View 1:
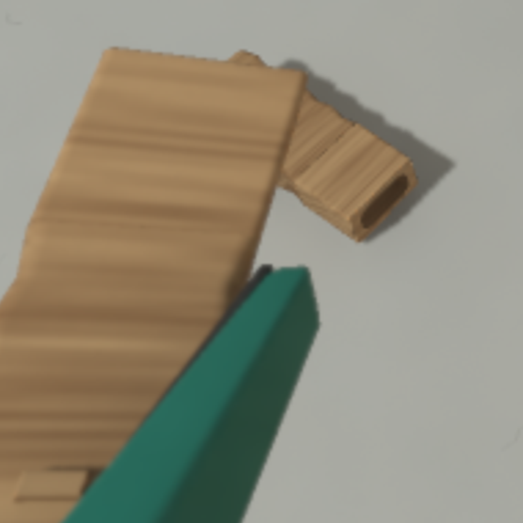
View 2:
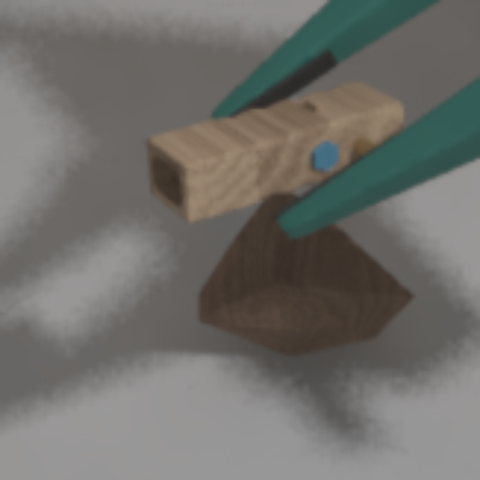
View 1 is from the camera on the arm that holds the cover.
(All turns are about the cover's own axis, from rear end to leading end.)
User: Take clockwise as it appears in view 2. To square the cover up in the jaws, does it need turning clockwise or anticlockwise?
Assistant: Clockwise

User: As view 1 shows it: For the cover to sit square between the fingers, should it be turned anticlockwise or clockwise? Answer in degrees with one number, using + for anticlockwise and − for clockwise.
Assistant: 28

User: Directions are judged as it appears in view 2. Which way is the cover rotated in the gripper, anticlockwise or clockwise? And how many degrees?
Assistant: 28 degrees anticlockwise
